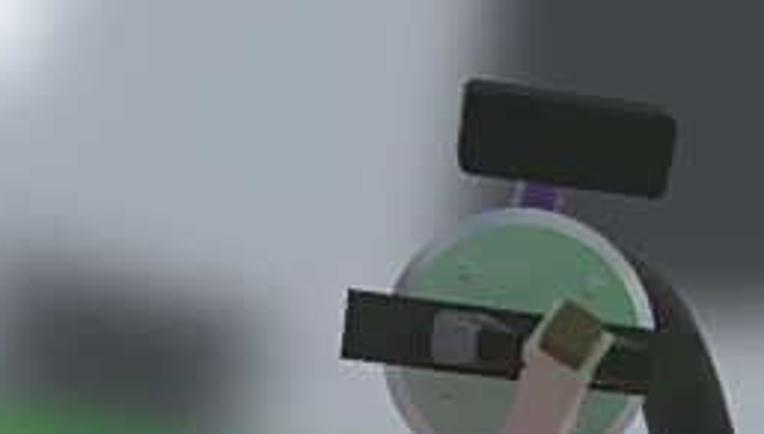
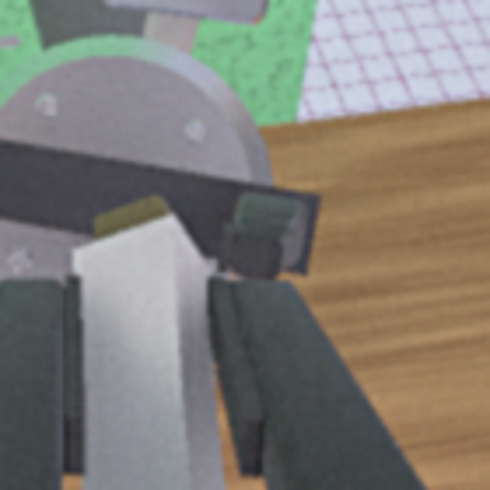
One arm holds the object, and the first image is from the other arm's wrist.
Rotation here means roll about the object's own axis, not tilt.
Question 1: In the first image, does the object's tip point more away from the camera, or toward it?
Toward
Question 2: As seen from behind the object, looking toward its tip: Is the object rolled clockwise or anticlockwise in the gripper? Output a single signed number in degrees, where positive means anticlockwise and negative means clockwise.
27
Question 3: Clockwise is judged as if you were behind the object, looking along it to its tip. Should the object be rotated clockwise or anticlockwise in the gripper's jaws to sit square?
Clockwise
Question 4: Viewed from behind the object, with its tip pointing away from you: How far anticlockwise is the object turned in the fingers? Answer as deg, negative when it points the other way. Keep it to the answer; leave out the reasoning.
27
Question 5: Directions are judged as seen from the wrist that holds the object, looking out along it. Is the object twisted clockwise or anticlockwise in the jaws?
Anticlockwise
